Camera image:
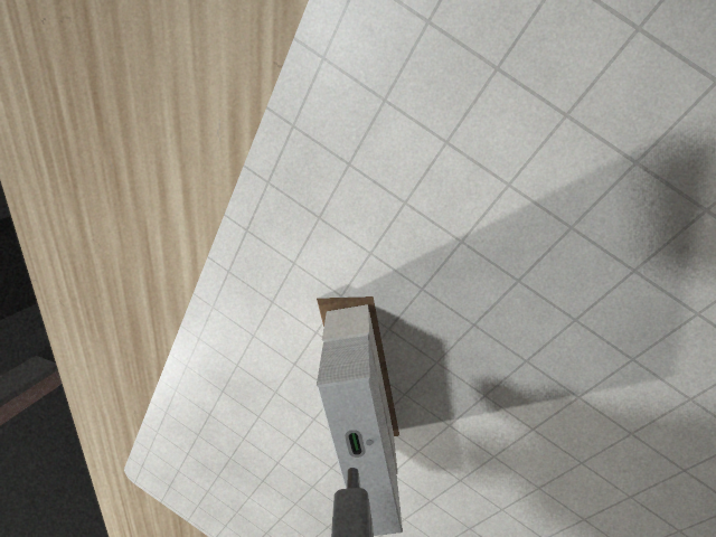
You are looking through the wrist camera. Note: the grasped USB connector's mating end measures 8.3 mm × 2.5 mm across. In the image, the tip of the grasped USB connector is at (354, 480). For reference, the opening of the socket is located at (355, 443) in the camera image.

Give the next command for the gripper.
Twist the grasped USB connector 4.1° anticlockwise, as seen from its rear end. Move the grasped USB connector 12.8 mm away from the viewer. Then slide it straight in.

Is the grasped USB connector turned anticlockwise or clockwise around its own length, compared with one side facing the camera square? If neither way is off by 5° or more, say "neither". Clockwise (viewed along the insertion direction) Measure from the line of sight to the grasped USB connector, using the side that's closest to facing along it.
Anticlockwise
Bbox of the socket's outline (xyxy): [348, 432, 361, 454]
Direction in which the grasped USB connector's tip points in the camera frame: [0.00, -0.36, 0.93]
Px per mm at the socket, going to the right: 3.4
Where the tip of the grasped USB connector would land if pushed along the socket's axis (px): (355, 409)
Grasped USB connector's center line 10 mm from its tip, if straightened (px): (353, 524)
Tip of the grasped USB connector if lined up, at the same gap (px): (354, 518)
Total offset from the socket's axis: 12.8 mm
